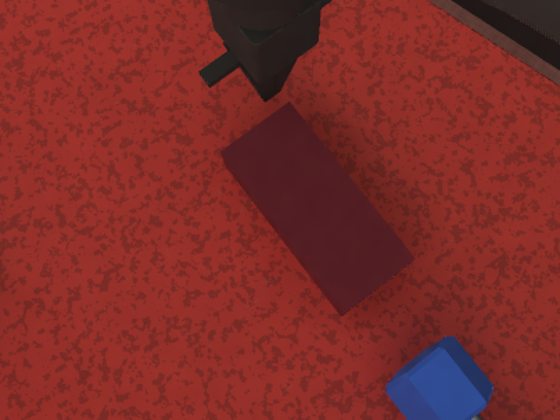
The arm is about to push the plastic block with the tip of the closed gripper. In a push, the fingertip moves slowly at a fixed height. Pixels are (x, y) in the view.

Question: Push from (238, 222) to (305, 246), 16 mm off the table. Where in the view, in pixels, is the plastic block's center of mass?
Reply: (315, 209)

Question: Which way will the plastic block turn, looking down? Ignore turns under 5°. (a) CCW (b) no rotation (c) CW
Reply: a
